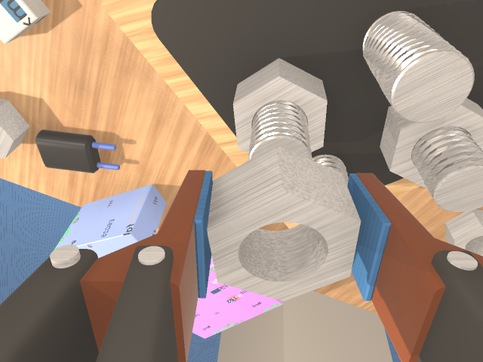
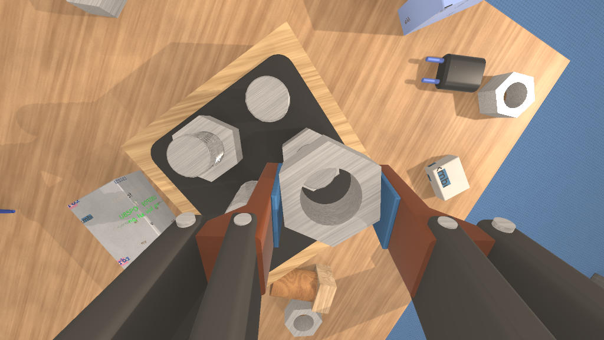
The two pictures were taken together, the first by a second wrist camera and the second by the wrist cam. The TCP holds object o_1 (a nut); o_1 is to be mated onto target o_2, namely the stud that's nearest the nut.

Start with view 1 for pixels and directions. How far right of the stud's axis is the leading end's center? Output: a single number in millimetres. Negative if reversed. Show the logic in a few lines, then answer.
Leading end at (277, 204), stud at (279, 163)
Gap along the axis ≈ 22.1 mm
Pushed straight on, it lands at (277, 162)
Its miss has a component of 2.4 px left
Scale that way ≈ 2.72 px/mm
Offset = 2.4 / 2.72 = 0.9 mm
Answer: -0.9

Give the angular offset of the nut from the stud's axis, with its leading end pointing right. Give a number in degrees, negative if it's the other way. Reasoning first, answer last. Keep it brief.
Leading end at (277, 204)
20 mm back along its center line: (282, 253)
If it were straight, that would be at (276, 255)
The difference has a component of 6.1 px right
At about 3.7 px/mm, that's 6.1 / 3.7 = 1.6 mm
Its rear end leans asin(1.6 / 20) = 5° that way, so its leading end points left
Answer: -5

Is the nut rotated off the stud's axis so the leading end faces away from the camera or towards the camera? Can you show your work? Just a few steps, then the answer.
Leading end at (277, 204)
20 mm back along its center line: (282, 253)
If it were straight, that would be at (276, 255)
The difference has a component of 1.8 px towards the camera
At about 2.31 px/mm, that's 1.8 / 2.31 = 0.8 mm
Its rear end leans asin(0.8 / 20) = 2° that way, so its leading end points away from the camera
Answer: away
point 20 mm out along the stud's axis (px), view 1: (279, 200)
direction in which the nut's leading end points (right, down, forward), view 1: [0.01, -0.61, 0.79]
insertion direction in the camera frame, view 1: [0.09, -0.64, 0.76]
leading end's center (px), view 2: (325, 180)
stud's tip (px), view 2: (317, 170)
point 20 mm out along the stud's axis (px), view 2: (323, 179)
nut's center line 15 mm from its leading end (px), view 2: (329, 192)
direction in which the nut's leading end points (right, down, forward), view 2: [0.00, -0.27, 0.96]
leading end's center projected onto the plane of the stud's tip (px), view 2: (318, 170)

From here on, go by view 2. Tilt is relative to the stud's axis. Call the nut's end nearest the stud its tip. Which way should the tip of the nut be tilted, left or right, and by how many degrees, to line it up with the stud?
Left, 5 degrees

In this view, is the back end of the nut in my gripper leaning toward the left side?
Yes
